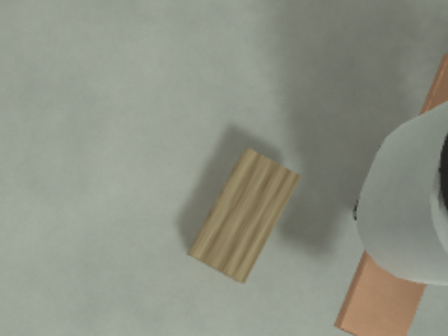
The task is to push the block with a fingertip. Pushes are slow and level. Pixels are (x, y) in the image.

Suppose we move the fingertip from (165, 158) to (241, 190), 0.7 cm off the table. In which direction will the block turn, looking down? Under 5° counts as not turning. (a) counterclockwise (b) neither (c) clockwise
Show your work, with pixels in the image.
In the image, it goes mostly right.
The center of mass is at (241, 216).
The push's line passes above the center of mass.
Pushing right, above the center of mass, turns it clockwise.
Answer: c
